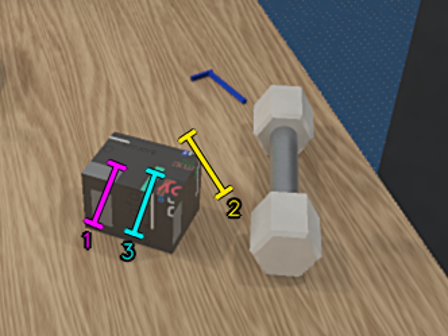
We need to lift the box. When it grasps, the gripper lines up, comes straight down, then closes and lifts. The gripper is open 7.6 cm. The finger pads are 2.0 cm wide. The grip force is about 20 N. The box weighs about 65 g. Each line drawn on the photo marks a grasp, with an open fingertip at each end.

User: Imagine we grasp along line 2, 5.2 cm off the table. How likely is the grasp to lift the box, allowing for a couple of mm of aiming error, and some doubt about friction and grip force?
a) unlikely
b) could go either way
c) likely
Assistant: a
